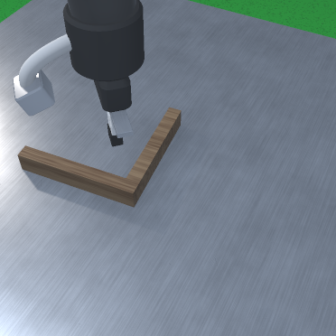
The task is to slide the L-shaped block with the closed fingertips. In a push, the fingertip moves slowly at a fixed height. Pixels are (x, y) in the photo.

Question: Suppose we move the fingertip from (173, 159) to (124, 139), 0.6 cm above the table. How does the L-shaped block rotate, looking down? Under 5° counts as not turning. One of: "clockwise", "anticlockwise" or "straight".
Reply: anticlockwise
